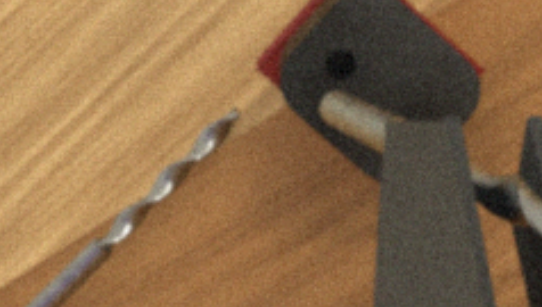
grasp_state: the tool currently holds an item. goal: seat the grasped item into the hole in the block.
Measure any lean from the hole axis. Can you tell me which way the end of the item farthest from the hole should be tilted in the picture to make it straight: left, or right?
Left

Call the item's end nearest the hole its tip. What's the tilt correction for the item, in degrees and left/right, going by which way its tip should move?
17° right

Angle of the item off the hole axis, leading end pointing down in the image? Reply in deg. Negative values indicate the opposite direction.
0

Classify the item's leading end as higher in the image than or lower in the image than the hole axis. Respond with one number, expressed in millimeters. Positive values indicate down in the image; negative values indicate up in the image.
1.6

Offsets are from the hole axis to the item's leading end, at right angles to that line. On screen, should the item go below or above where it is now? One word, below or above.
above

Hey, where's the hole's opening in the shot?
[340, 64]

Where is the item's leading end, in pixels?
[335, 107]

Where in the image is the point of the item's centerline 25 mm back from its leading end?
[403, 141]

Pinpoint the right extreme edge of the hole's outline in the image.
[356, 64]

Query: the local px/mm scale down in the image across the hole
5.7

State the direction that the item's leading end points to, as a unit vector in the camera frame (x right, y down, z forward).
[-0.32, -0.12, 0.94]

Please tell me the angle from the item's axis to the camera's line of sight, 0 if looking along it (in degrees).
22°

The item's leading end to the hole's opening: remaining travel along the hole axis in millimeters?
Unclear when looking along the axis: probably 26 to 48 mm. A side view would settle it.

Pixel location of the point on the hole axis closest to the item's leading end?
[354, 96]

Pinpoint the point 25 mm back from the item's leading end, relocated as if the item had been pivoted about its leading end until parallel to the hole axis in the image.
[346, 142]

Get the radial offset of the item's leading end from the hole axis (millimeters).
3.1 mm
